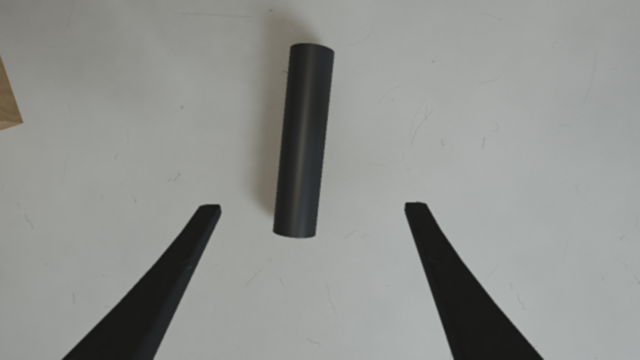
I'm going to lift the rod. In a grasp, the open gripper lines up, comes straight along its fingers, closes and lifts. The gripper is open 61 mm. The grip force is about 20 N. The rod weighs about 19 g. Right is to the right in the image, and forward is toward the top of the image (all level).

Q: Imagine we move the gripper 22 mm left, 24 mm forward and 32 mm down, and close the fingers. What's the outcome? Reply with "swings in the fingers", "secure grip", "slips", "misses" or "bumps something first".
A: secure grip

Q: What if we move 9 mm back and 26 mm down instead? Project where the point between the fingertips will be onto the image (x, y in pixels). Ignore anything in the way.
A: (315, 220)

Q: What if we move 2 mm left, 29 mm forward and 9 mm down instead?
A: (307, 122)

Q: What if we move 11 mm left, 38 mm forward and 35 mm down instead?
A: (289, 108)
